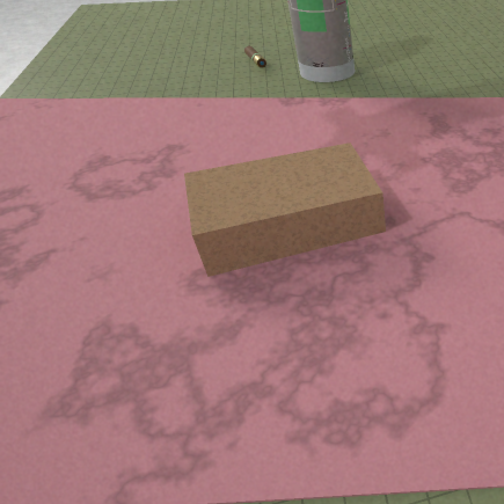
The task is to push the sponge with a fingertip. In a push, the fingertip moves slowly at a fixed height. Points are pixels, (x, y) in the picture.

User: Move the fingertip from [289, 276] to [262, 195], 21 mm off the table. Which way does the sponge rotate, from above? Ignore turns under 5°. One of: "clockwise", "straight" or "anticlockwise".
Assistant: clockwise
